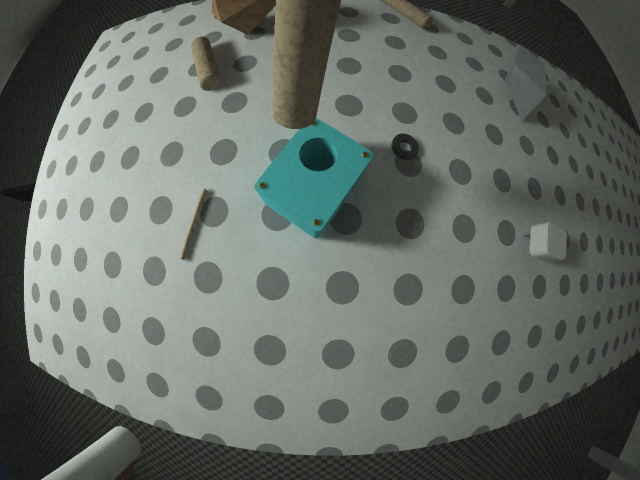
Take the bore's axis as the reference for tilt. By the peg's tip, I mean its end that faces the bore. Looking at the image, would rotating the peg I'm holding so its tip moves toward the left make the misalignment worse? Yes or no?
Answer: Yes
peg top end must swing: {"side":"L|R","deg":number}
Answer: {"side":"L","deg":6.7}
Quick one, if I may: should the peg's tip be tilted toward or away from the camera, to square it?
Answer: Away
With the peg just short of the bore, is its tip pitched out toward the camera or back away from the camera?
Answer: Out toward the camera
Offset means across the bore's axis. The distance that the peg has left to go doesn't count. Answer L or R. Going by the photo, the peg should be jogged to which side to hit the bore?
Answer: R
